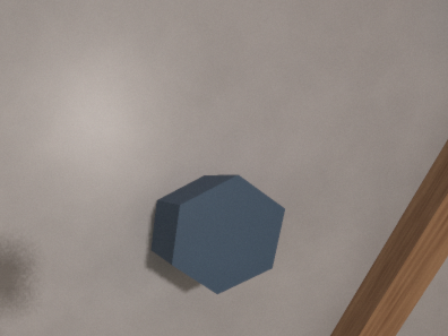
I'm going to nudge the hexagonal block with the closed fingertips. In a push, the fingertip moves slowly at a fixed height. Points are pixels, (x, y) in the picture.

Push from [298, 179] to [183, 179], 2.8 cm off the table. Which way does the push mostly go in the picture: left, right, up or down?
left

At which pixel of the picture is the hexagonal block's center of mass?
[210, 231]

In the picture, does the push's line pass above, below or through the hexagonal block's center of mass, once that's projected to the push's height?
Above it

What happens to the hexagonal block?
It slides, and turns counterclockwise by about 20° (seen from above).
